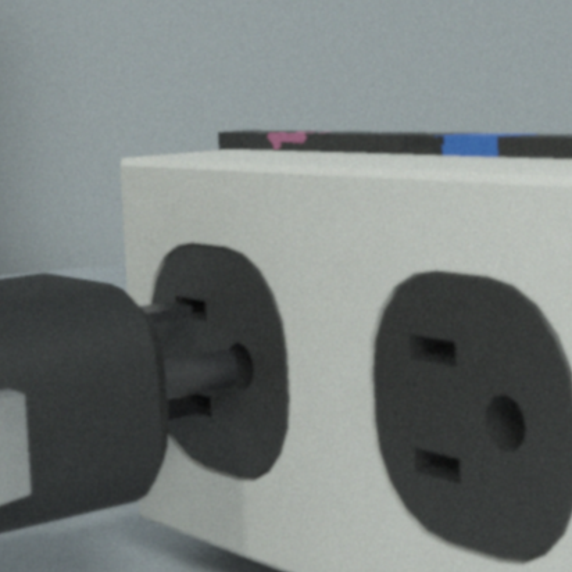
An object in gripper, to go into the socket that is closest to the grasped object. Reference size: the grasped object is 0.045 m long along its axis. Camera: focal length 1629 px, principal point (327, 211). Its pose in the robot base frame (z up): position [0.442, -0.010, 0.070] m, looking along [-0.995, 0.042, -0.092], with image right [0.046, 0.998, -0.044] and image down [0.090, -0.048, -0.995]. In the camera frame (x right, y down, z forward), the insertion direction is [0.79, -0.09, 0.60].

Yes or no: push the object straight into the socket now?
Yes. It's lined up and straight, so slide it straight in.
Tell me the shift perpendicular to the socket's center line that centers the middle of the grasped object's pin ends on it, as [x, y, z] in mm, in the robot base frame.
[-0.1, 0.0, -0.1]
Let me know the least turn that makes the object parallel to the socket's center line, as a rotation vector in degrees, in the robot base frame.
[0, 0, 0]
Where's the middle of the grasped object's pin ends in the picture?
(205, 361)
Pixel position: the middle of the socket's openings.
(214, 360)
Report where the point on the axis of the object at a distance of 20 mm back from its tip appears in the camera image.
(67, 386)
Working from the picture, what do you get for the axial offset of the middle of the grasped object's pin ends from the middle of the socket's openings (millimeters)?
1.5 mm
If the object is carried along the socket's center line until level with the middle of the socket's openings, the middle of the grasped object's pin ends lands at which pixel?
(214, 360)
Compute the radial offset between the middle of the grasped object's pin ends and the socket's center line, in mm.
0.1 mm
